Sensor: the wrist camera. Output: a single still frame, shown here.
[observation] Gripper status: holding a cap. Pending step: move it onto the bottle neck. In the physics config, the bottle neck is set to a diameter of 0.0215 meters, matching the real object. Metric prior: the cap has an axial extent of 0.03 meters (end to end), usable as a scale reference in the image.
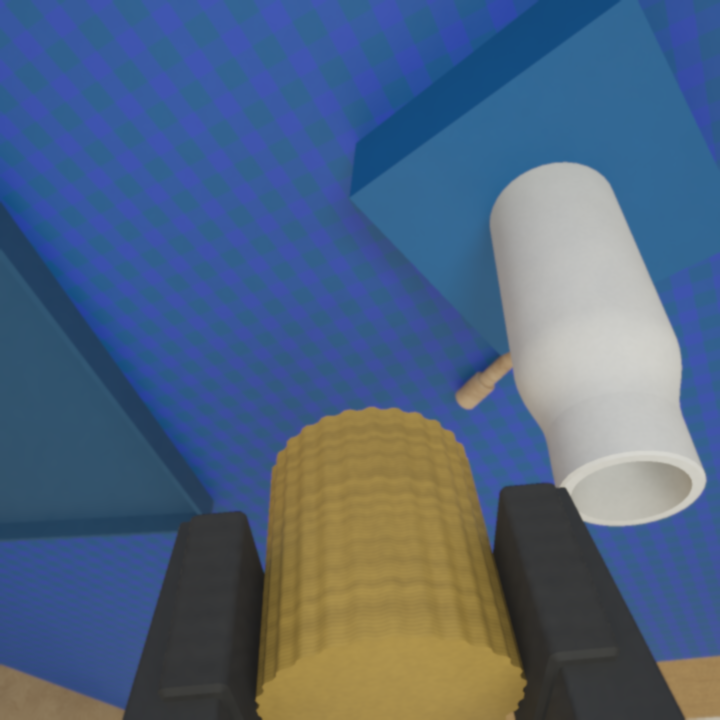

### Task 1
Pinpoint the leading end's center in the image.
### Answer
x=370, y=479
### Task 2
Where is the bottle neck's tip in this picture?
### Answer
x=630, y=493
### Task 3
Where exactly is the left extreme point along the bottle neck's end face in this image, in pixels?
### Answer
x=560, y=497
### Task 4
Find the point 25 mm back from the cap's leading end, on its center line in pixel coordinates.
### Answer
x=387, y=657
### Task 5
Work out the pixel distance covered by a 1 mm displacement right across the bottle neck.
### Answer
6.9
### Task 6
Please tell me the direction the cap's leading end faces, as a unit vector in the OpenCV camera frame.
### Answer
[-0.05, -0.61, 0.79]
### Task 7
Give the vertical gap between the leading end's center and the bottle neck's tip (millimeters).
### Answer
5 mm
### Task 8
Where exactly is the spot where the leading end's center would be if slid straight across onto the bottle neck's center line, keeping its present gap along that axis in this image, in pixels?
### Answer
x=638, y=523
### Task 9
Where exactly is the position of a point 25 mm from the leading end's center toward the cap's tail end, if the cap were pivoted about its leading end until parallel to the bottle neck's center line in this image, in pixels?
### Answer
x=361, y=670
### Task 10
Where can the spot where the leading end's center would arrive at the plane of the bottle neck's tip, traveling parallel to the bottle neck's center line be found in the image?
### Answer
x=372, y=448
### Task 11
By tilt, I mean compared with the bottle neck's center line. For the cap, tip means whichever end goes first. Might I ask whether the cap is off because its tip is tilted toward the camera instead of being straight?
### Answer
No
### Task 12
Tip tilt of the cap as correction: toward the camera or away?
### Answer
As correction, the tip should be tilted 7° toward the camera.
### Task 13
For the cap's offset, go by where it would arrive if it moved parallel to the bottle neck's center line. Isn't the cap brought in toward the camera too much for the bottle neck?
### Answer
Yes
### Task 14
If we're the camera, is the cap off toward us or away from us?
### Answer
toward us
